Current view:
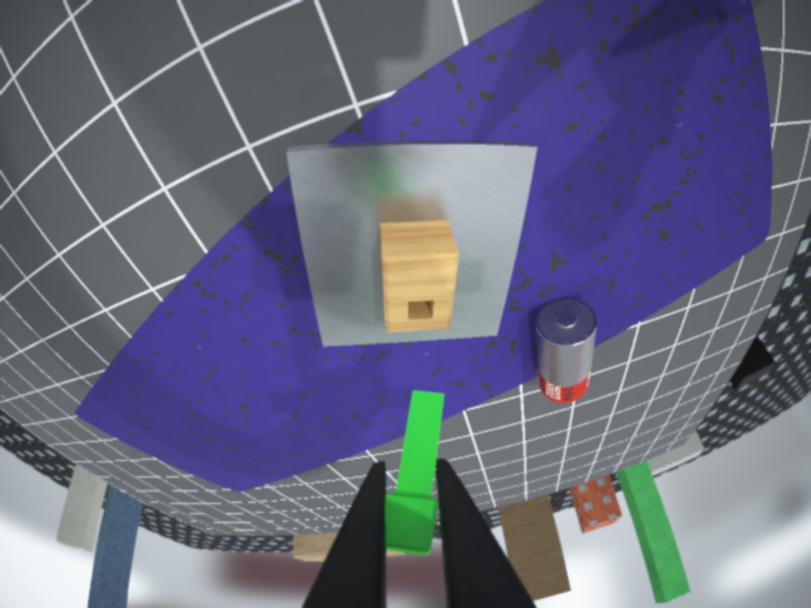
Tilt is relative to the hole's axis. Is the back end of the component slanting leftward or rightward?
It slants leftward.

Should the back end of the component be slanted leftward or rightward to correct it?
It should be slanted rightward.

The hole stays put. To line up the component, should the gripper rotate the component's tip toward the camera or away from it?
Rotate the tip 3° away from the camera.

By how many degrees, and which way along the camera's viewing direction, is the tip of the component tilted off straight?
3° toward the camera

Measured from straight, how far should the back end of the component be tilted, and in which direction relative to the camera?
3°, toward the camera

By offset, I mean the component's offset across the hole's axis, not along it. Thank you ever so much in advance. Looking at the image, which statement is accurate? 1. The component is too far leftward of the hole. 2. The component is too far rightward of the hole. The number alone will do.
1

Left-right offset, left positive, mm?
2.3 mm
